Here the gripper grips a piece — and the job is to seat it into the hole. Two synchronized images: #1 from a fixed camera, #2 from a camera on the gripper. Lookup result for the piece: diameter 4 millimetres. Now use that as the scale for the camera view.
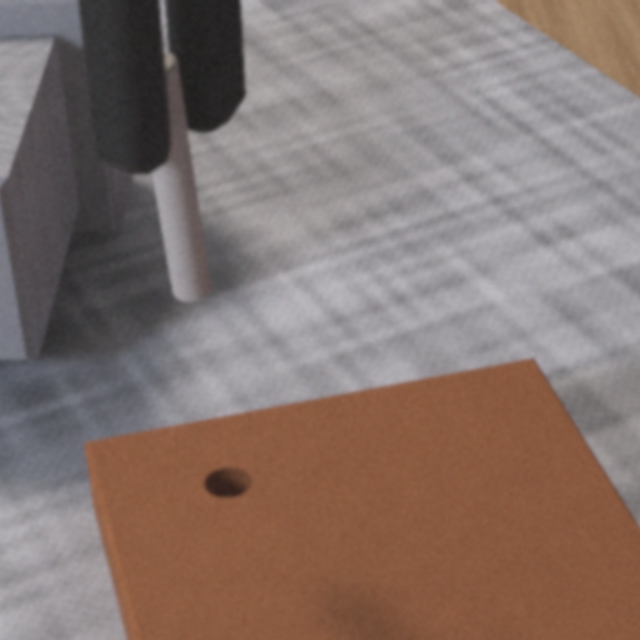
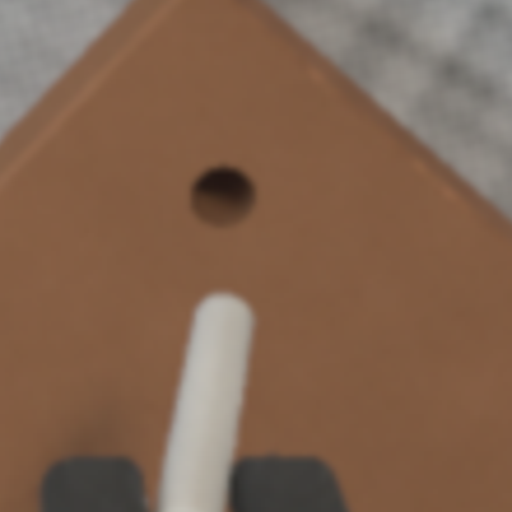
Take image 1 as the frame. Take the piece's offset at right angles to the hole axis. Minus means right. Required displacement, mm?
-2.0 mm
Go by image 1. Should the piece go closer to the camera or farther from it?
Farther
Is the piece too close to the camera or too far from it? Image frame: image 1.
Too close
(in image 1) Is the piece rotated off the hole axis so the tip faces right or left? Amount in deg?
right, 3°
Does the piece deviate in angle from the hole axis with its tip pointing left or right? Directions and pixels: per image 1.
right
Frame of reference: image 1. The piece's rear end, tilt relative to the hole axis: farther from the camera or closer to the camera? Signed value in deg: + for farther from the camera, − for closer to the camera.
-9
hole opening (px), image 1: (227, 482)
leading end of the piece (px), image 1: (192, 291)
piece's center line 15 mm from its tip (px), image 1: (174, 179)
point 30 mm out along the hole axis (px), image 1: (208, 259)
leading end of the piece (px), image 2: (224, 318)
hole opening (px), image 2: (222, 197)
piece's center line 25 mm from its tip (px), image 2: (190, 506)
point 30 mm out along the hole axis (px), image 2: (256, 348)
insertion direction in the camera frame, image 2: [0.07, -0.35, 0.94]
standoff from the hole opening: 26.9 mm
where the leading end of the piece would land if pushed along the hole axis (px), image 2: (198, 186)
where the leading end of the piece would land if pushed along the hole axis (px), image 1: (211, 489)
